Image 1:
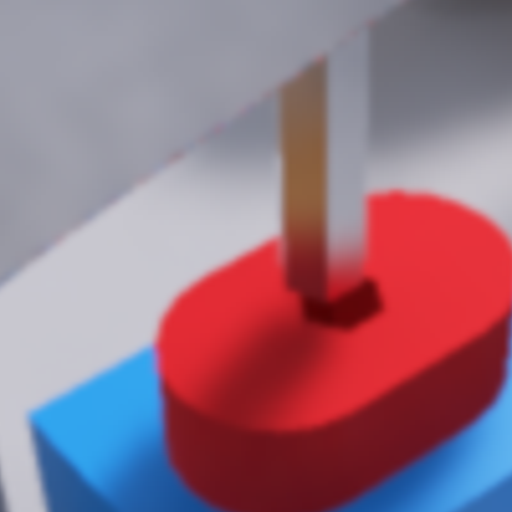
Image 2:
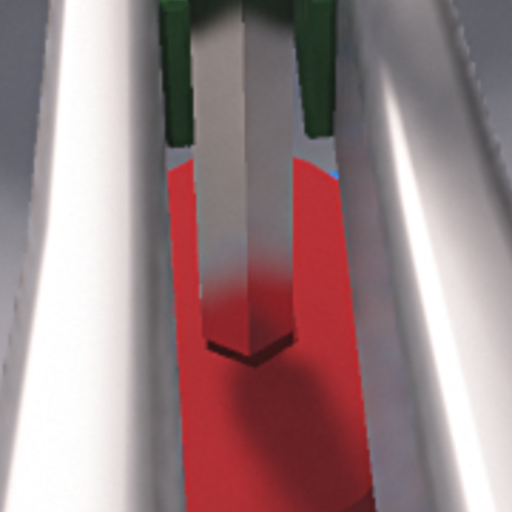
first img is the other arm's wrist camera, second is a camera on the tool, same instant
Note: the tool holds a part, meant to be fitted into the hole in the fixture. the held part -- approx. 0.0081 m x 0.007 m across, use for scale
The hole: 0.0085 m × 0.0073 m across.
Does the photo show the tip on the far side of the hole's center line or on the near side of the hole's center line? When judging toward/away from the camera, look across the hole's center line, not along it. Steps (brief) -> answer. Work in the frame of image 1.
Image 1: tip at (321, 273), hole at (341, 299)
Image 2: tip at (245, 315), hole at (250, 323)
Let g be the gap along the axis, d the offset away from image 1's camera, and s the offset to the right in image 1
s ≈ -1.8 mm
In image 1 it looks 2.2 mm out along the axis: 0.72 g + 0.7 d + 0.01 s = 2.2
In image 2 it looks -0.3 mm across the axis (right is positive): -0.82 d + 0.57 s = -0.3
Solving: g = 3.9 mm, d = -0.9 mm
Final answer: near side

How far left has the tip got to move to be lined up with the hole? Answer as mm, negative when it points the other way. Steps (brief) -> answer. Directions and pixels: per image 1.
Tip at (321, 273), hole at (341, 299)
Gap along the axis ≈ 3.9 mm
Pushed straight in, it lands at (321, 305)
Its miss has a component of 19.7 px left
Scale that way ≈ 11.13 px/mm
Offset = 19.7 / 11.13 = 1.8 mm
Final answer: -1.8

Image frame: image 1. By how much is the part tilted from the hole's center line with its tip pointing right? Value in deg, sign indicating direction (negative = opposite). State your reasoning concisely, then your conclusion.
Tip at (321, 273)
10 mm back along its center line: (320, 186)
If it were straight, that would be at (321, 185)
The difference has a component of 0.9 px left
At about 12.0 px/mm, that's 0.9 / 12.0 = 0.1 mm
Its tail end leans asin(0.1 / 10) = 1° that way, so its tip points right
Final answer: 1
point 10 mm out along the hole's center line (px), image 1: (342, 215)
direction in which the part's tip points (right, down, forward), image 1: [0.04, 0.64, 0.76]
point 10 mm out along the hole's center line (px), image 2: (248, 248)
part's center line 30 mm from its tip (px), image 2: (240, 65)
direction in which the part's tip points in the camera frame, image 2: [0.01, 0.73, 0.68]
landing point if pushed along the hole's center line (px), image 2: (246, 344)
